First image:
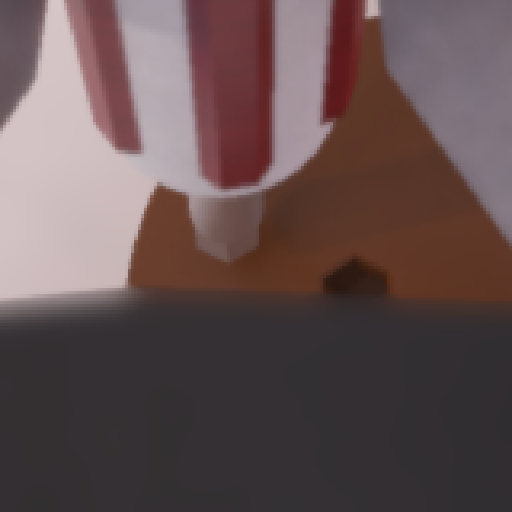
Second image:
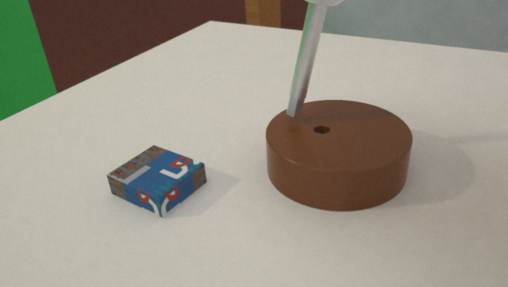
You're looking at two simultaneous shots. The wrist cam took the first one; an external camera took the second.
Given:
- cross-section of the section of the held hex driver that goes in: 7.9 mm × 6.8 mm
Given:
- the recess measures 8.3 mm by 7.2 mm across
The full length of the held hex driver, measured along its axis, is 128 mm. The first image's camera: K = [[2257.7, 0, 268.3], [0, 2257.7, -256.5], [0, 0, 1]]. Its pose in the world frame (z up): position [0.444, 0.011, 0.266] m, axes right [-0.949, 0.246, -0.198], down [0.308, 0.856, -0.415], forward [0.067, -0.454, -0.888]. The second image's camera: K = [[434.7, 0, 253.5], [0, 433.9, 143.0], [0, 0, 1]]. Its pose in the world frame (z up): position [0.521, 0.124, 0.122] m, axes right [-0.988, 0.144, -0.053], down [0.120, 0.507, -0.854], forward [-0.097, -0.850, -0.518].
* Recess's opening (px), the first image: [355, 295]
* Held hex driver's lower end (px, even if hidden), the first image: [227, 229]
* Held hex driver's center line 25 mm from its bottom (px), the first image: [224, 170]
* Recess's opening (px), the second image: [321, 129]
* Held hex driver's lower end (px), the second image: [293, 114]
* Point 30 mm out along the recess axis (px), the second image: [323, 68]
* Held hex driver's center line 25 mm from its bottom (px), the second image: [304, 65]
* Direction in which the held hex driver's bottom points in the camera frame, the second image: [-0.15, 0.84, 0.53]
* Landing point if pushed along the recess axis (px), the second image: [293, 121]
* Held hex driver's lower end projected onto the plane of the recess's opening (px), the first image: [235, 237]

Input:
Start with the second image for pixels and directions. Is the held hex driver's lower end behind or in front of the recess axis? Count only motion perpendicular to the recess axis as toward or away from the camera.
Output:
Behind

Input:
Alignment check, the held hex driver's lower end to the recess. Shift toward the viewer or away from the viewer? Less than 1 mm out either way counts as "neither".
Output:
Toward

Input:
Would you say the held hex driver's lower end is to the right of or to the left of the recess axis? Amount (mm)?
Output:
13 mm left

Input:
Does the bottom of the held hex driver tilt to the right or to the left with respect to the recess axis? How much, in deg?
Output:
12° left

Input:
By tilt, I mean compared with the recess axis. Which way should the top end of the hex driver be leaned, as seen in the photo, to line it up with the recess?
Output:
Left

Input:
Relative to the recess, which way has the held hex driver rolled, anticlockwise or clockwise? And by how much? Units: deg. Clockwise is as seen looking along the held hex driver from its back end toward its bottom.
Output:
0°

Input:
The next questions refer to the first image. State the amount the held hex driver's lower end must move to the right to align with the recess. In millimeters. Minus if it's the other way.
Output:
13

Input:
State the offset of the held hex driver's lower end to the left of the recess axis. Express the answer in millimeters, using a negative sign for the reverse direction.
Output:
13
